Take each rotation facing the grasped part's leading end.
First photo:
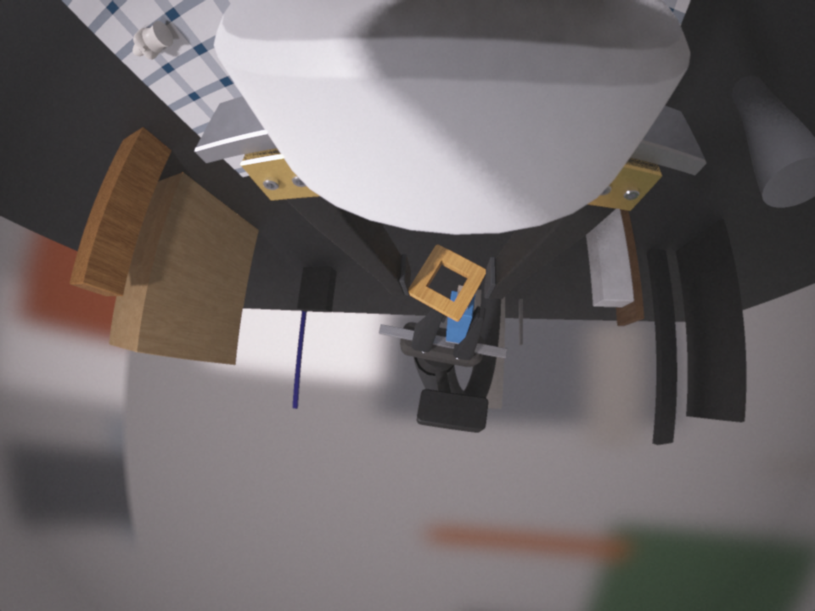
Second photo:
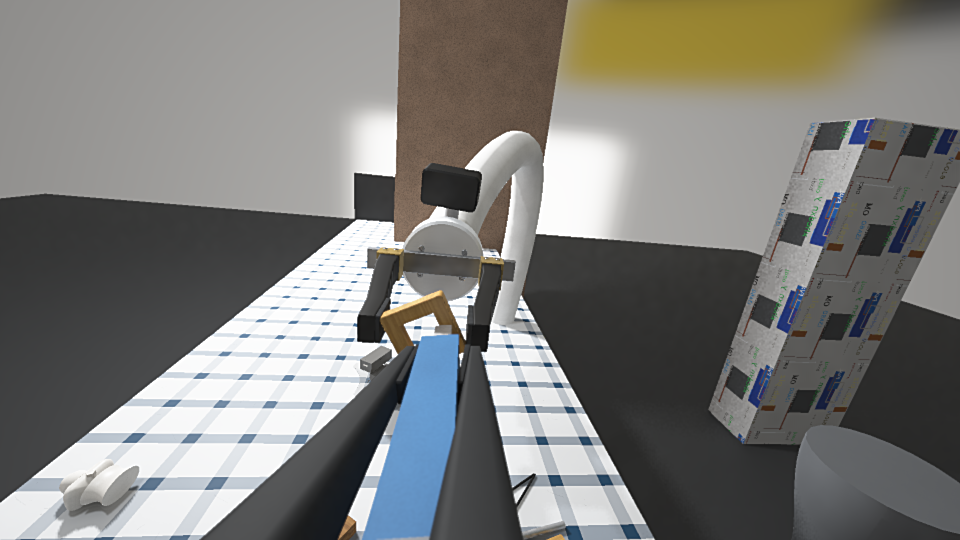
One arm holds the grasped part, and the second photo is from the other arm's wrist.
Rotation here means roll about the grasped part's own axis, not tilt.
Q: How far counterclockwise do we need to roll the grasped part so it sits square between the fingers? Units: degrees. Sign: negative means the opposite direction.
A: -28
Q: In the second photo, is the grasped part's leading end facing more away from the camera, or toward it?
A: Toward
